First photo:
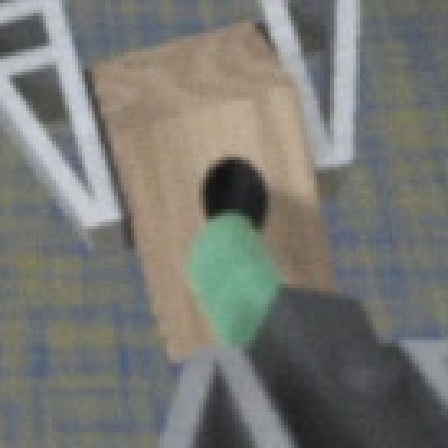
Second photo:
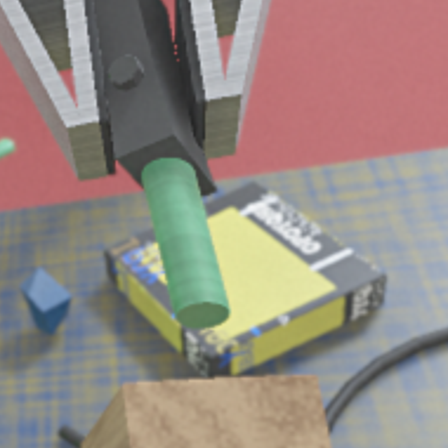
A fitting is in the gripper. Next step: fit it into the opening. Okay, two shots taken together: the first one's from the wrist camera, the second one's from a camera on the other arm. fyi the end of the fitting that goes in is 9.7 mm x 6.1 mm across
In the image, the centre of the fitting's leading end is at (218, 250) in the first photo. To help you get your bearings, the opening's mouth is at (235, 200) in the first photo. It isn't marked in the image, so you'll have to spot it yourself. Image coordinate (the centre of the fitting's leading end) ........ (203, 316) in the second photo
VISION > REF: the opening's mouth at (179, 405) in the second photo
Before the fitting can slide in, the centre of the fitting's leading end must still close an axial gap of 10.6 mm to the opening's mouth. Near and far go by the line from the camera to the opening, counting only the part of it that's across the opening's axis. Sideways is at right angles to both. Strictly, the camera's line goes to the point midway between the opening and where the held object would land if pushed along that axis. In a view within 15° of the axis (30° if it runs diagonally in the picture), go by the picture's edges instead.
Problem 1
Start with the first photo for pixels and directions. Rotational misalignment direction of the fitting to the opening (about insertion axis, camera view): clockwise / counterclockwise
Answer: clockwise
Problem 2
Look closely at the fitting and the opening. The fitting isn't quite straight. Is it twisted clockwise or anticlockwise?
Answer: clockwise
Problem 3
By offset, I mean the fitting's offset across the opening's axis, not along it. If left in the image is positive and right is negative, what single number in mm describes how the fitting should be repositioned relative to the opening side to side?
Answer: -3.8 mm
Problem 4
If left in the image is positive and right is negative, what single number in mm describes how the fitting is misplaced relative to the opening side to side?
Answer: +3.8 mm
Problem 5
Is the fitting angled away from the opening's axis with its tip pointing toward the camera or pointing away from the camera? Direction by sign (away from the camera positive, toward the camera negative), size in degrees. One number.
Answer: -5
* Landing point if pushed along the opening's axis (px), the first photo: (197, 204)
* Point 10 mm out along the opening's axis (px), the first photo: (257, 243)
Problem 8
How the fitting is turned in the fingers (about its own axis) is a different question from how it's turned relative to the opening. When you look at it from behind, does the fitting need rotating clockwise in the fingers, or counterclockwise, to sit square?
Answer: counterclockwise
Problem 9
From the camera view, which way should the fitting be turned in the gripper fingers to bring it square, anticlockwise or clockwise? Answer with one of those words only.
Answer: anticlockwise
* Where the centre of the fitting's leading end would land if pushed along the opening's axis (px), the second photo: (216, 402)
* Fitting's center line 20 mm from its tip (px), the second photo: (167, 174)
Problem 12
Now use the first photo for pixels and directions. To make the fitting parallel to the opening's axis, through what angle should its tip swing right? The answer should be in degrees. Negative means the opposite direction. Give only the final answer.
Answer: +2
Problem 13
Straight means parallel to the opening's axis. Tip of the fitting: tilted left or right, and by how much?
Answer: Left by 2°
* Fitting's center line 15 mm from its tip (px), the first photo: (264, 337)
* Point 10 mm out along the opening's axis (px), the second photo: (168, 324)
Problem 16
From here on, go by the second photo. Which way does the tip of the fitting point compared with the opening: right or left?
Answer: Right
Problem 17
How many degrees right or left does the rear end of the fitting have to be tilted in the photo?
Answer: 4° right.
